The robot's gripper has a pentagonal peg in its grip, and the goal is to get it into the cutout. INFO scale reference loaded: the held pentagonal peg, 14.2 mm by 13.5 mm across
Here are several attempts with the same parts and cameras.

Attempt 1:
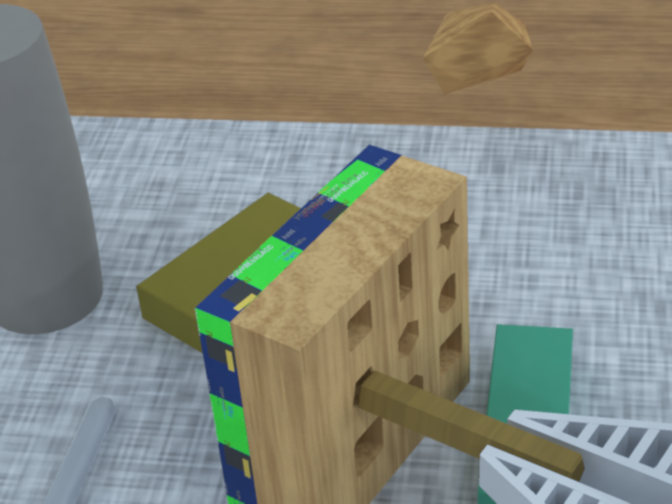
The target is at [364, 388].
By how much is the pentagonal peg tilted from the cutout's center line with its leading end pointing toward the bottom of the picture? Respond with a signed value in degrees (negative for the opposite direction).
0.0
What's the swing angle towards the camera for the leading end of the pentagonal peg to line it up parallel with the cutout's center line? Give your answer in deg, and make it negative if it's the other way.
0.0
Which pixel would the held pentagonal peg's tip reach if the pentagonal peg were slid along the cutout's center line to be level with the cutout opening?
[364, 388]

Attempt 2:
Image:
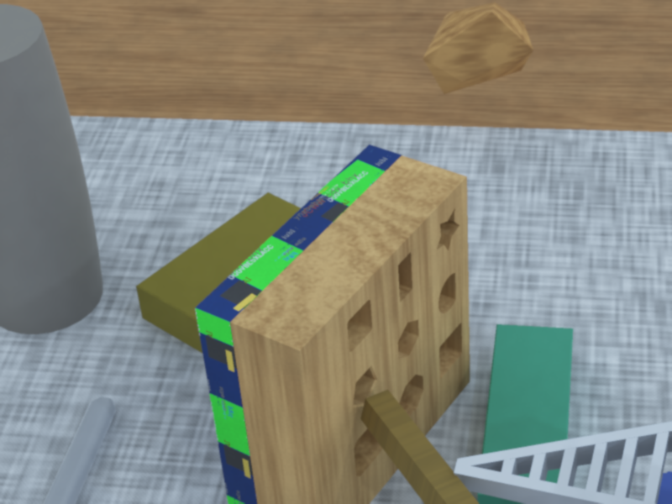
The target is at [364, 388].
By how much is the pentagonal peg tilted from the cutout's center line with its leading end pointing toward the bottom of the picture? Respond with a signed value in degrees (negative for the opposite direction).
-21.0
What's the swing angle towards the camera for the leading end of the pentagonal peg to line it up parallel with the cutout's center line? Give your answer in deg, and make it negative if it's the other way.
22.9
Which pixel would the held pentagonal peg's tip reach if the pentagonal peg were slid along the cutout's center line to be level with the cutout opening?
[364, 400]

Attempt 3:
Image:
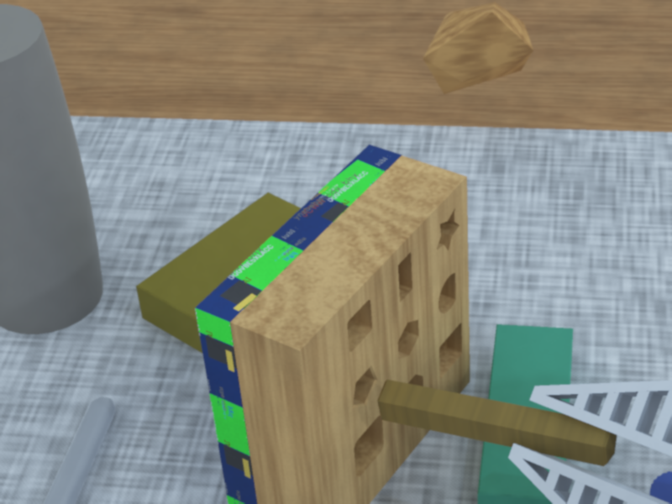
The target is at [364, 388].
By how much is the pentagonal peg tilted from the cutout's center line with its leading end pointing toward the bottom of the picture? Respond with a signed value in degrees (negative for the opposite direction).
10.1
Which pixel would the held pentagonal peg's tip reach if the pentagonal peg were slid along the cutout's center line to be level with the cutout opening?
[362, 389]

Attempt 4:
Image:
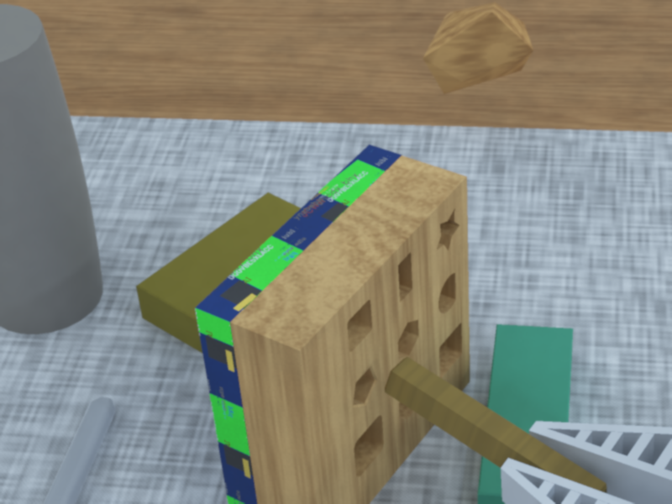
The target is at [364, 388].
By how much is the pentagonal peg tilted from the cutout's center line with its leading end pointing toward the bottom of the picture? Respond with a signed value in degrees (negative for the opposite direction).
-10.2
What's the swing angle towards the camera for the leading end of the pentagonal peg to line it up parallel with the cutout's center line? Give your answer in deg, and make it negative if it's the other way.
-3.7
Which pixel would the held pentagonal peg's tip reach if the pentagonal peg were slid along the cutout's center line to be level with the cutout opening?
[362, 361]

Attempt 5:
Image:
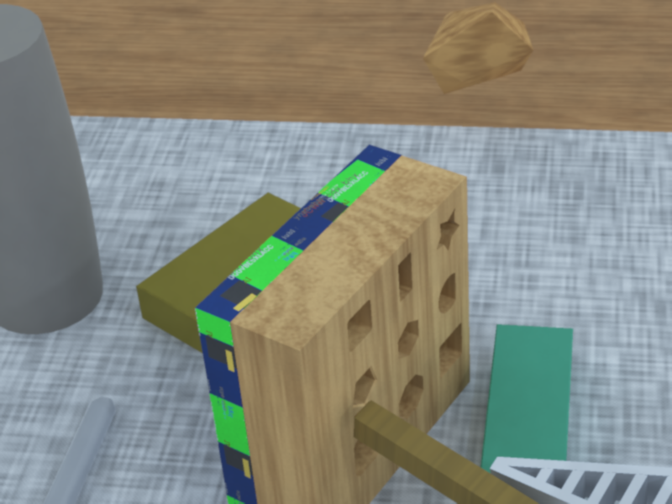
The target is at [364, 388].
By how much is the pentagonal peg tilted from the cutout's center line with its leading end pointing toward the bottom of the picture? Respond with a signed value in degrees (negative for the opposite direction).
-7.8
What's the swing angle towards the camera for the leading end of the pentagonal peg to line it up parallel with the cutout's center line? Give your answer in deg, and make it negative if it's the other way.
5.7
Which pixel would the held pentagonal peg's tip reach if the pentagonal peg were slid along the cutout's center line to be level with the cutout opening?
[346, 410]

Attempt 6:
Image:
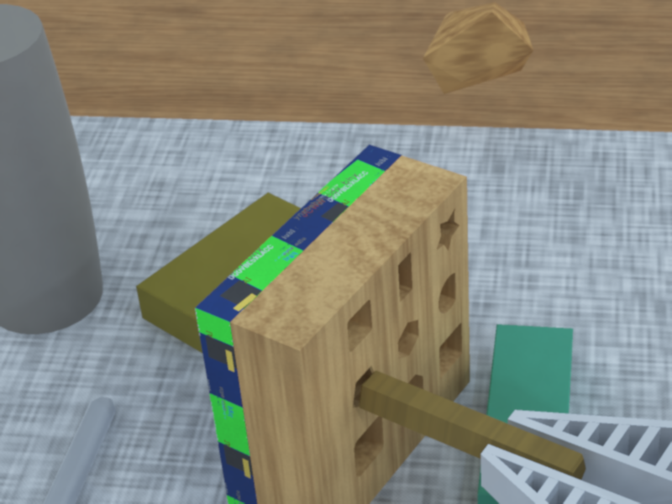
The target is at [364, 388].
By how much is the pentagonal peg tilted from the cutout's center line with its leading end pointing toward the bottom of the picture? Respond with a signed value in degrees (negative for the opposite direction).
0.0
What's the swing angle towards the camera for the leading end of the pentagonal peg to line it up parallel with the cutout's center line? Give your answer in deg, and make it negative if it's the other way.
0.0
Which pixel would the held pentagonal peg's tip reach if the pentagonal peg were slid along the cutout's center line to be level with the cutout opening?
[364, 388]

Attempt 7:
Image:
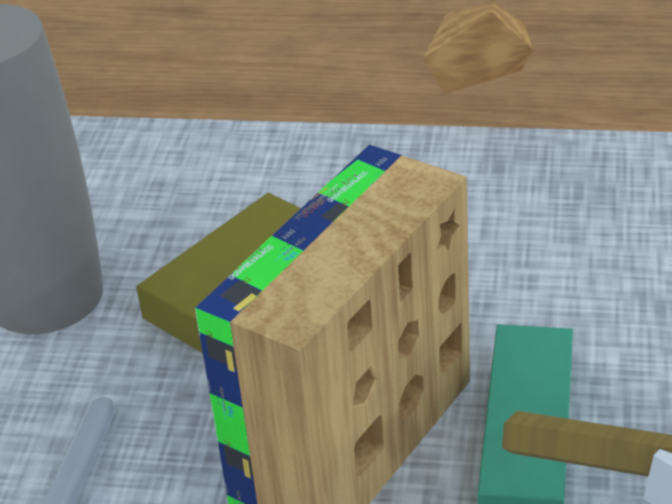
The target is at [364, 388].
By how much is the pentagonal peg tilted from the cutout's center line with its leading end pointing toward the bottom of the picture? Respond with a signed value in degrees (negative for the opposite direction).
11.9
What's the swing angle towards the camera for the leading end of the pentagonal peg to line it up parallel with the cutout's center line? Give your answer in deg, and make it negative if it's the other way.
5.0
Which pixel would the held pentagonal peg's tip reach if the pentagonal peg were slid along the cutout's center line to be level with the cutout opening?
[359, 371]

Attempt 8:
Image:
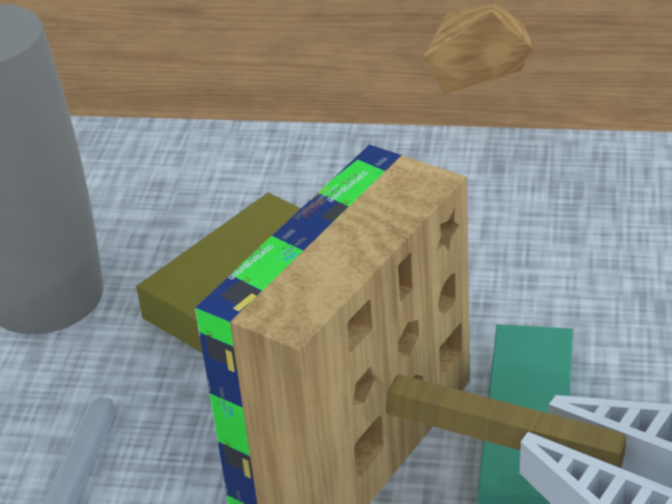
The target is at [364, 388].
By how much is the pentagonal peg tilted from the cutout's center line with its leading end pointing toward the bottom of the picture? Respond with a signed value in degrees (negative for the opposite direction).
7.1
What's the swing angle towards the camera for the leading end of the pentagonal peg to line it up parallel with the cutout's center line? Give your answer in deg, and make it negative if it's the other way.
-6.9
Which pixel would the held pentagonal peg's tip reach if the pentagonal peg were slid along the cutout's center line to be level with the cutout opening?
[364, 382]
